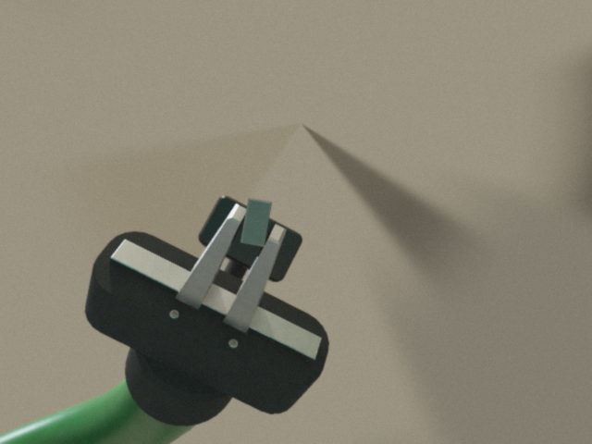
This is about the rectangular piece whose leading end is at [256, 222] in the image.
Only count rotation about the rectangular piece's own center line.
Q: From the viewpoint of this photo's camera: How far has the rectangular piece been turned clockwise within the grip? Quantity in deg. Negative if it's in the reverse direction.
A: -17
